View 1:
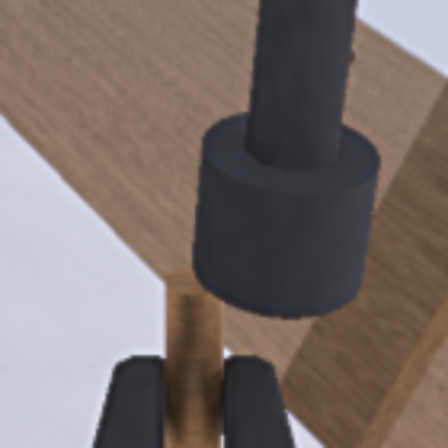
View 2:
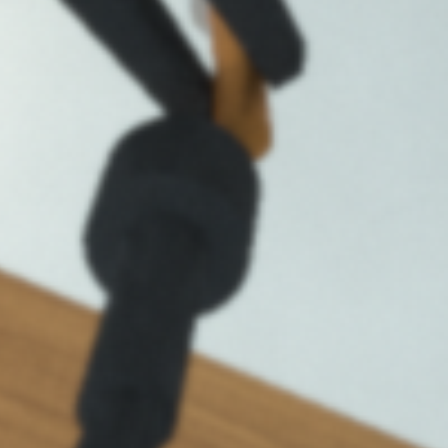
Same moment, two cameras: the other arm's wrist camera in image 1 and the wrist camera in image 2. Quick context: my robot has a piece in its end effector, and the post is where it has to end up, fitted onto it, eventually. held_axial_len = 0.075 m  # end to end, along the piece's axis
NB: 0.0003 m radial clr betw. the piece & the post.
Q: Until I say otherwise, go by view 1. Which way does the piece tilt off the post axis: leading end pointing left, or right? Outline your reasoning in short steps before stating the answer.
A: Leading end at (276, 269)
20 mm back along its center line: (296, 97)
If it were straight, that would be at (280, 88)
The difference has a component of 15.7 px right
At about 10.02 px/mm, that's 15.7 / 10.02 = 1.6 mm
Its rear end leans asin(1.6 / 20) = 5° that way, so its leading end points left
Final answer: Left
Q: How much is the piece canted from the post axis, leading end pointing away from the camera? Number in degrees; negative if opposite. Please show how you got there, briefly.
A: If it were straight, the piece would be seen about 64° from end-on
It's seen about 57° from end-on
Its rear end leans 64 - 57 = 7° closer to the camera, so its leading end points farther from the camera
Final answer: +7
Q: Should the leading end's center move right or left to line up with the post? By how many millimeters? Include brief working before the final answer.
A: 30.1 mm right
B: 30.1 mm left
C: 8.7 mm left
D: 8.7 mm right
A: Leading end at (276, 269), post at (194, 281)
Gap along the axis ≈ 1.4 mm
Pushed straight on, it lands at (276, 281)
Its miss has a component of 82.1 px right
Scale that way ≈ 9.43 px/mm
Offset = 82.1 / 9.43 = 8.7 mm
Final answer: C
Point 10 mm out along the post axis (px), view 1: (194, 193)
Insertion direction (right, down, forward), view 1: [0.00, 0.97, 0.26]
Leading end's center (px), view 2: (181, 184)
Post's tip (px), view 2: (245, 140)
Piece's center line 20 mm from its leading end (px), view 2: (159, 278)
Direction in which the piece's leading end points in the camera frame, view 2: [0.19, -0.42, 0.89]
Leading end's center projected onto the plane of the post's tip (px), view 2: (181, 177)
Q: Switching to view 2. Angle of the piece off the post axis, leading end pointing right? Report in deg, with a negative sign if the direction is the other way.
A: +7
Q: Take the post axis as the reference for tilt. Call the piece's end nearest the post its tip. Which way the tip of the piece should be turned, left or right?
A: It should be turned to the left.
